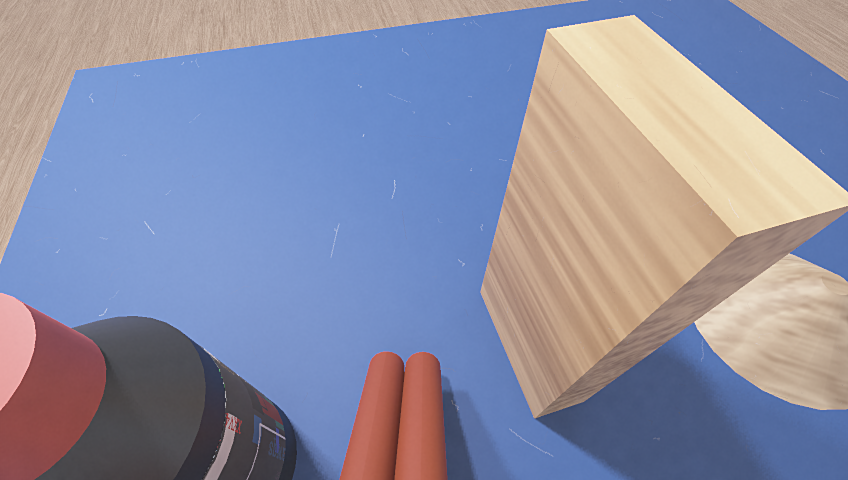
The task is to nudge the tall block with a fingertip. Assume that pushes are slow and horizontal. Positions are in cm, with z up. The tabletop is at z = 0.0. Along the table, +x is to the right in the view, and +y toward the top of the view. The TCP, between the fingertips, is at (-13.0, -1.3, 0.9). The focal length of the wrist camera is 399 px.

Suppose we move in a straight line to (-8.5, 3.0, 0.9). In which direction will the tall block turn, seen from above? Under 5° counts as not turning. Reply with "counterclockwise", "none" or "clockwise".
clockwise
